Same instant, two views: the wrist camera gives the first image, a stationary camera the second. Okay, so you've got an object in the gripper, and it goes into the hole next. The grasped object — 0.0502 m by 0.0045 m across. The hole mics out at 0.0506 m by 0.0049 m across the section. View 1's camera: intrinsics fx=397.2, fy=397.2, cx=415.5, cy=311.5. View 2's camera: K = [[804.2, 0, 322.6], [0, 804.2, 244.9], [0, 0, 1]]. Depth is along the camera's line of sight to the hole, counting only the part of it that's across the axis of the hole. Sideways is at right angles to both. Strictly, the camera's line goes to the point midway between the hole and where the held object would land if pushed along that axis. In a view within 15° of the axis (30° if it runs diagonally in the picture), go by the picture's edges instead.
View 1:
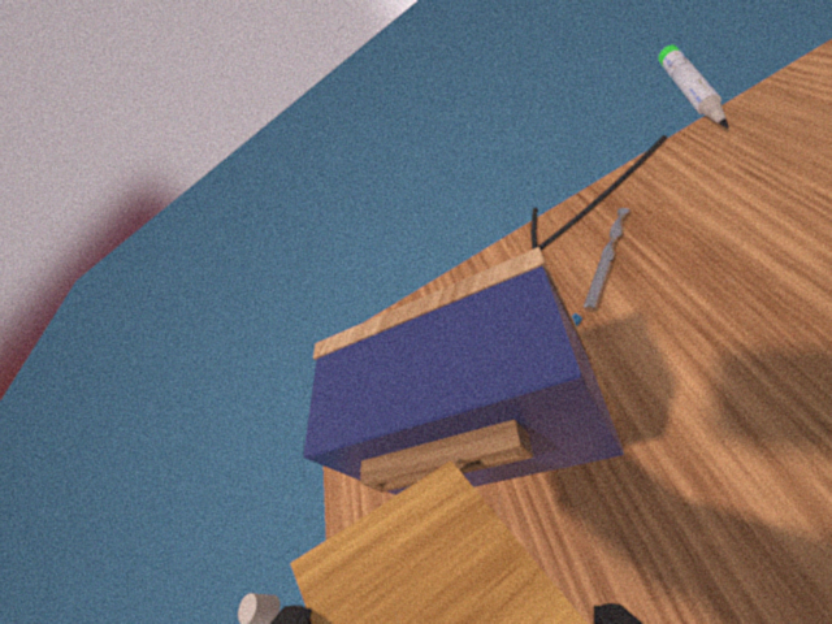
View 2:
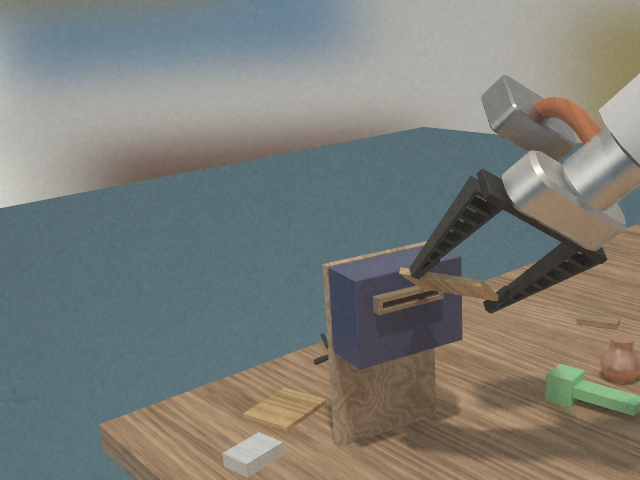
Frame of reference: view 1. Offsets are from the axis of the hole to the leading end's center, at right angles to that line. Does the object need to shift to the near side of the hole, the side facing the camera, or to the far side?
far
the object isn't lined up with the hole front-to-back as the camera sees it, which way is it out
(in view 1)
forward, toward the camera
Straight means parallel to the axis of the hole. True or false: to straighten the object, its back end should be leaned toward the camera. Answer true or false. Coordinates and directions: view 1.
false
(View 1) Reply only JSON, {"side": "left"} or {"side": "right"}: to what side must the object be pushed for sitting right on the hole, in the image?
{"side": "right"}
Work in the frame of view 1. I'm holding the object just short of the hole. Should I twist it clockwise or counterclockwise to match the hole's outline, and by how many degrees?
Counterclockwise, 32 degrees.
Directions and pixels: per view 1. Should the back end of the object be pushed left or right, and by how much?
Left, 31°
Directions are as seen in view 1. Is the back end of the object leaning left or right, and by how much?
Right, 31°
